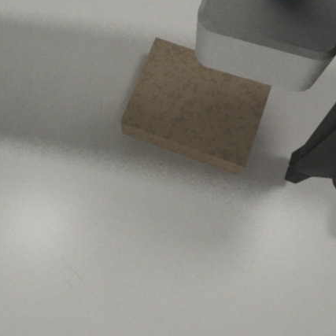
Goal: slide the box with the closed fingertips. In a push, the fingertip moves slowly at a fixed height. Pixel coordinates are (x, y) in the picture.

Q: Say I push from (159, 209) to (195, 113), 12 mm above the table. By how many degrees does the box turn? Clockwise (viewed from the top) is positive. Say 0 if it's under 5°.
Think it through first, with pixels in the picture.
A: In the picture, it goes mostly up.
The center of mass is at (196, 106).
The push's line passes through the center of mass.
Pushing up, through the center of mass, slides it with almost no turn.
Answer: 0
